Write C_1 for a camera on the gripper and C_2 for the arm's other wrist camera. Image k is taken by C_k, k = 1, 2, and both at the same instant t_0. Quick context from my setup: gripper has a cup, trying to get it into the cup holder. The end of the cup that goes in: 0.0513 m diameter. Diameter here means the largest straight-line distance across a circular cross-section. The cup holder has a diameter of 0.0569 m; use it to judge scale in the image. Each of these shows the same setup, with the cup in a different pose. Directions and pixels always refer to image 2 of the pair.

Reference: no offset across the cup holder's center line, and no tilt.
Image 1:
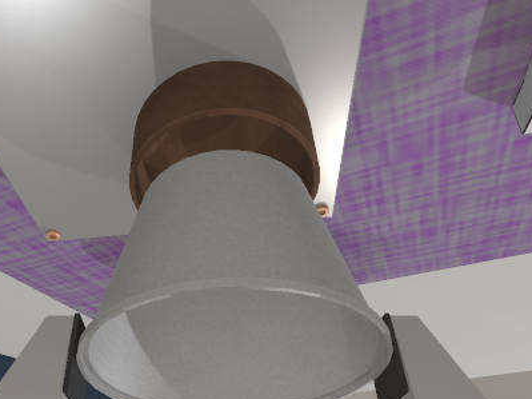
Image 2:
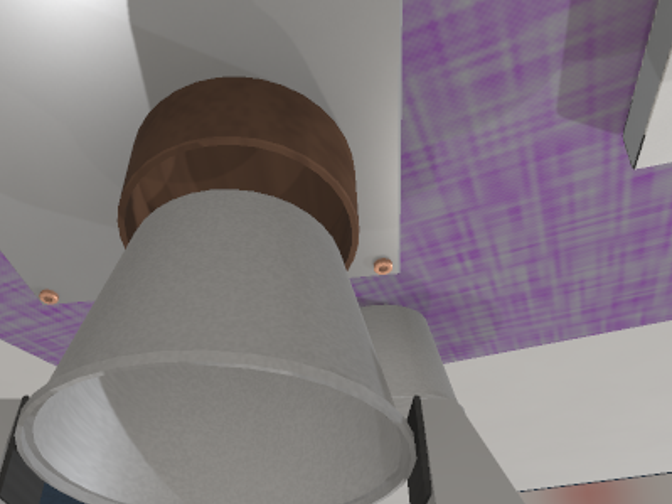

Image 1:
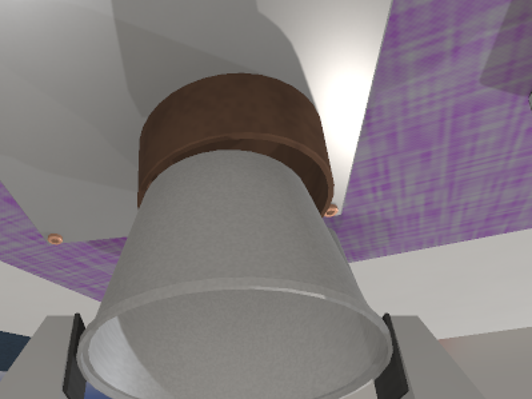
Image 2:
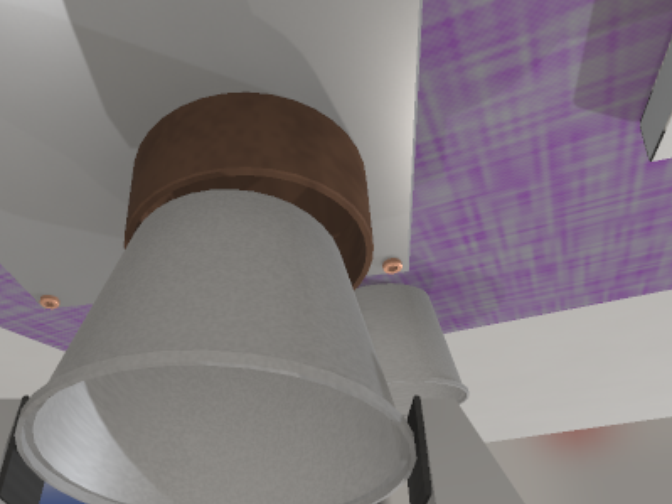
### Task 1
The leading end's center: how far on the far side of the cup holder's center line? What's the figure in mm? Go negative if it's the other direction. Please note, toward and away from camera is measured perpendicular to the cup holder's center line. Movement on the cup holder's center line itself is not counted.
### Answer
0

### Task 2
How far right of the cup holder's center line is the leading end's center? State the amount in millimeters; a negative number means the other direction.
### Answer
-3

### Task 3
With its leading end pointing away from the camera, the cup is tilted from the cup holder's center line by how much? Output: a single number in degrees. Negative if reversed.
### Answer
+6
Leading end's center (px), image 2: (237, 273)
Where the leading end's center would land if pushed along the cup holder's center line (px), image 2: (237, 262)
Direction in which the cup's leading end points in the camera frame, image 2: [0.00, -0.84, 0.54]
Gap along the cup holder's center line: 3 mm
